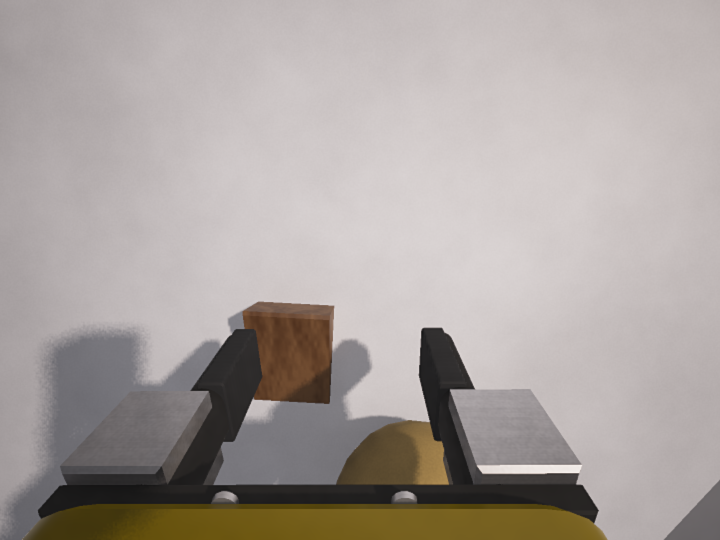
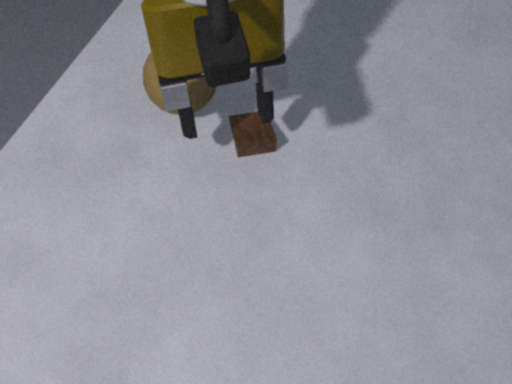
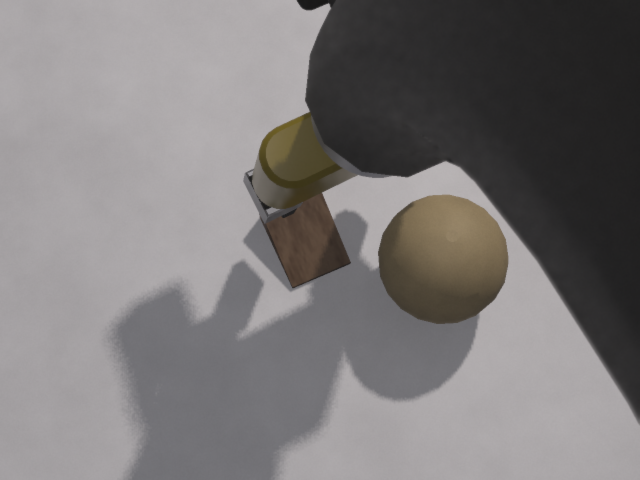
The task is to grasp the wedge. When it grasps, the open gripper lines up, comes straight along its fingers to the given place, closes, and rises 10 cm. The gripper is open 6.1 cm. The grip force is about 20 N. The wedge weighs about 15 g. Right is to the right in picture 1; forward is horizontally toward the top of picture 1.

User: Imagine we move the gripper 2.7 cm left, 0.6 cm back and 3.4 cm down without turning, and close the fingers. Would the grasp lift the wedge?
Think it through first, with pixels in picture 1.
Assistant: Open fingertips: (227, 341) and (352, 340)
Their height above the table: 0.9 cm
Way in: clear.
The fingers overlap it by 0.8 cm from their tips.
Width at the pads: 3.9 cm
Once gripped, the pads press on it head-on.
Weight: about 15 g
Center of mass: (291, 344)
The pads can hold that.
Answer: Yes

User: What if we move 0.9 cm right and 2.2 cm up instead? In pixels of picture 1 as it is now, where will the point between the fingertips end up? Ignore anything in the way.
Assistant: (363, 377)

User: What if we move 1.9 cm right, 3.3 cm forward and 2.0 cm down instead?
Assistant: (387, 263)

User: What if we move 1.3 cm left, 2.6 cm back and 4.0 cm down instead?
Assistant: (319, 376)
